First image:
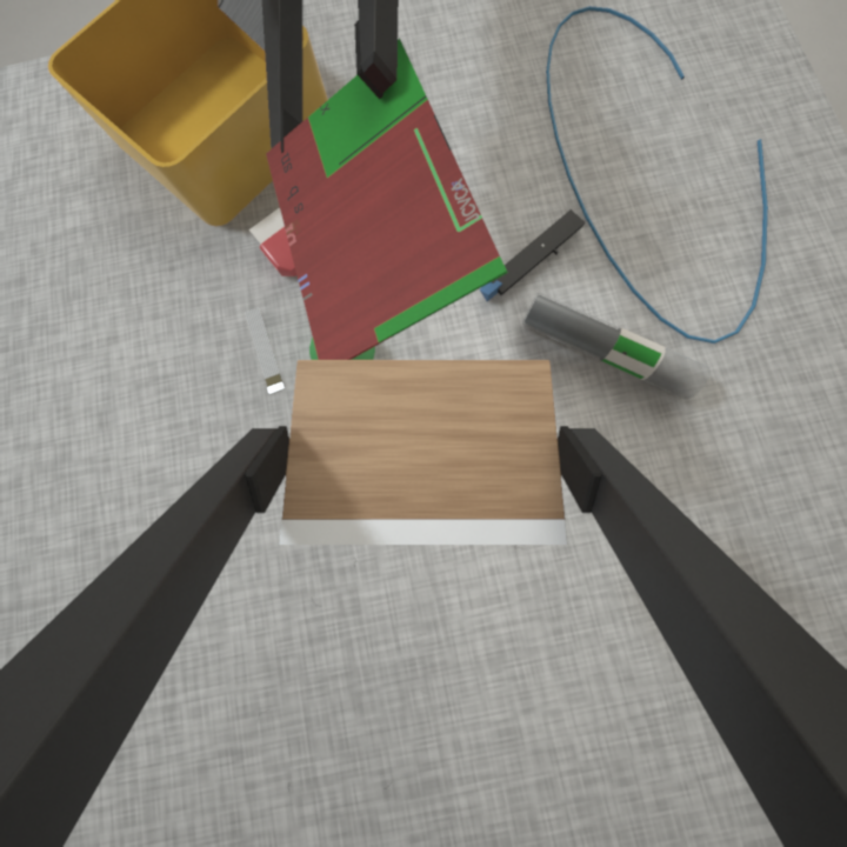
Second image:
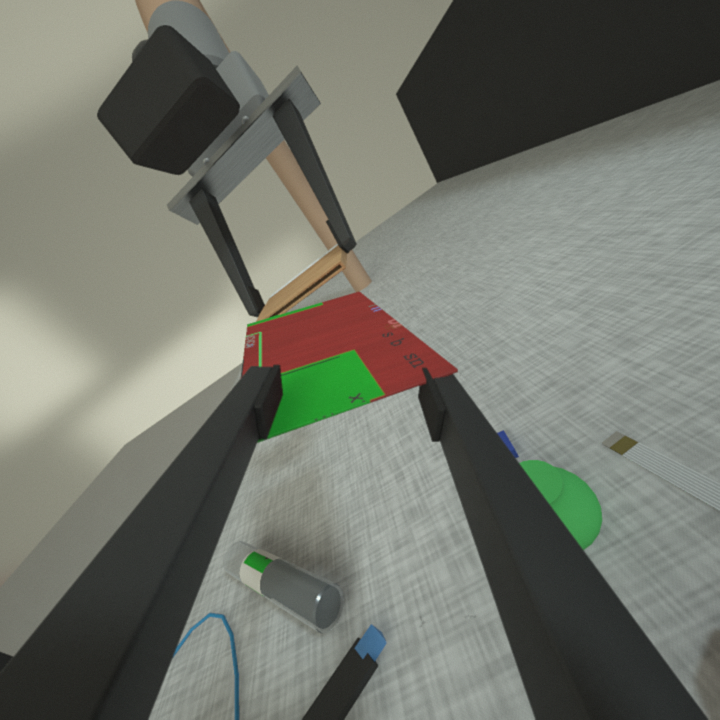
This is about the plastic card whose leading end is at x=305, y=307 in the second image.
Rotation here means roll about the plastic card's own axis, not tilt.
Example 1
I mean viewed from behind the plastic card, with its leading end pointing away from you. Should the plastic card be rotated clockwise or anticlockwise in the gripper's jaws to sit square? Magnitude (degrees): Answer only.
Clockwise, 14°
